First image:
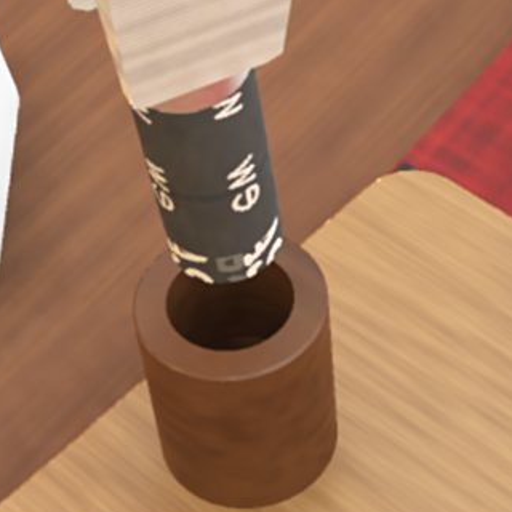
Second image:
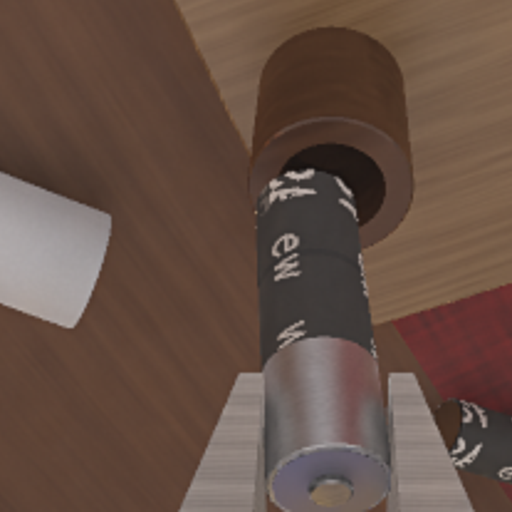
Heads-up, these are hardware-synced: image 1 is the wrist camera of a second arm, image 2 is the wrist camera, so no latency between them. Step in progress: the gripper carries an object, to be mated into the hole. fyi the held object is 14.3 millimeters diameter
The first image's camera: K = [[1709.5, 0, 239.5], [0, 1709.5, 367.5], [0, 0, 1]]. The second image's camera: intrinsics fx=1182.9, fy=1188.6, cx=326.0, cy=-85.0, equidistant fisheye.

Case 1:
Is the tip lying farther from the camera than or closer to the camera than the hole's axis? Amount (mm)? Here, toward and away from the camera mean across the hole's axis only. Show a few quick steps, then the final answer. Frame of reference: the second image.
The second image: tip at x=305, y=207, hole at x=330, y=189
The first image: tip at x=225, y=236, hole at x=229, y=299
Let g be the gap along the axis, d the offset away from the second image's camera, and s the offset to the right in the second image
s ≈ -3.7 mm
In the second image it looks 2.6 mm out along the axis: 0.56 g + 0.83 d + 0.02 s = 2.6
In the first image it looks 7.8 mm out along the axis: 0.63 g - 0.22 d - 0.74 s = 7.8
Solving: g = 7.4 mm, d = -1.8 mm
So: closer, 1.8 mm
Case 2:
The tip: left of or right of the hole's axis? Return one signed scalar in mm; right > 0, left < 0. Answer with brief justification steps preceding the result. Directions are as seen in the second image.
Tip at x=305, y=207, hole at x=330, y=189
Gap along the axis ≈ 7.4 mm
Pushed straight in, it lands at x=306, y=179
Its miss has a component of 24.8 px left
Scale that way ≈ 6.71 px/mm
Offset = 24.8 / 6.71 = 3.7 mm
So: -3.7
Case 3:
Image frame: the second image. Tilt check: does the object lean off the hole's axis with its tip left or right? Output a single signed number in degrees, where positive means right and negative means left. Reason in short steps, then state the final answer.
Tip at x=305, y=207
50 mm back along its center line: x=330, y=486
If it were straight, that would be at x=294, y=465
The difference has a component of 36.2 px right
At about 9.12 px/mm, that's 36.2 / 9.12 = 4.0 mm
Its back end leans asin(4.0 / 50) = 5° that way, so its tip points left
So: -5
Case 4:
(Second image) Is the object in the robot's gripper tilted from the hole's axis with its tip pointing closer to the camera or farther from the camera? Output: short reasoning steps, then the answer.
If it were straight, the object would be seen about 35° from end-on
It's seen about 39° from end-on
Its back end leans 39 - 35 = 4° farther from the camera, so its tip points closer to the camera
So: closer
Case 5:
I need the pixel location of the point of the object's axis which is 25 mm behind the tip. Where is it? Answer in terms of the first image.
x=197, y=108
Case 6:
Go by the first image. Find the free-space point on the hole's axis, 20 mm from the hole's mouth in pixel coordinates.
x=214, y=192
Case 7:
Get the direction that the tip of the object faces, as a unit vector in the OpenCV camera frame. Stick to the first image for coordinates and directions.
[0.12, 0.51, 0.85]
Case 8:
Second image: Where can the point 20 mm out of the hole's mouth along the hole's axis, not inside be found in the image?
x=330, y=272
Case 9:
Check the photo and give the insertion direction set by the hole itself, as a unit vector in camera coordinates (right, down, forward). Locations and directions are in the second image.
[0.01, -0.35, 0.93]
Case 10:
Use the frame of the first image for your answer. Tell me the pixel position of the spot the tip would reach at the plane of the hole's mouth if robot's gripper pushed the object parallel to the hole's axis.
x=231, y=274
